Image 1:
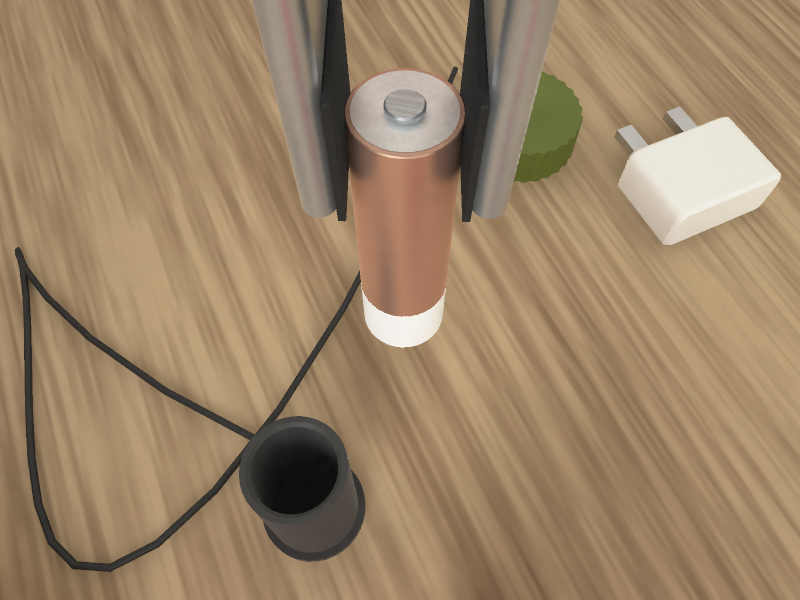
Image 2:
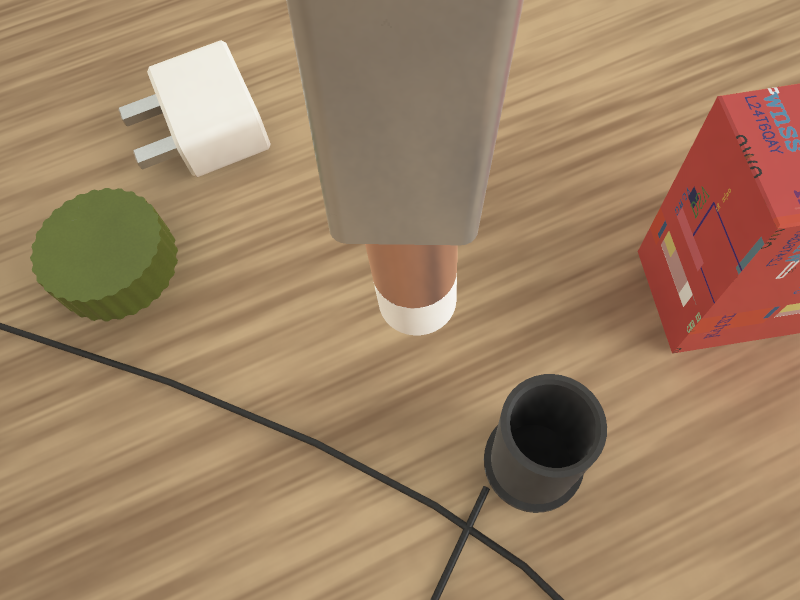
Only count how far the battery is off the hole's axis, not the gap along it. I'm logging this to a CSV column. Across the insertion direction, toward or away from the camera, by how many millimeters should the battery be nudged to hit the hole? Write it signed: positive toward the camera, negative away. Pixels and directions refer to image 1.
25.9

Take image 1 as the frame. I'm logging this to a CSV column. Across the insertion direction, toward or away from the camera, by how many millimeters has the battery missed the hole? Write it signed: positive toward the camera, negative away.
-25.9

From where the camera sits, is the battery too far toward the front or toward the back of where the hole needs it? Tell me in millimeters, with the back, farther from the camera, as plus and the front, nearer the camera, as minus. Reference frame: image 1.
+25.9 mm

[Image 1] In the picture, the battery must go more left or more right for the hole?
More left

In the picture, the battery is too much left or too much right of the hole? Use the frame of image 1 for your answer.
Too much right

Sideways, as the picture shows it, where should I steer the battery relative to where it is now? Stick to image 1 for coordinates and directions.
Further left
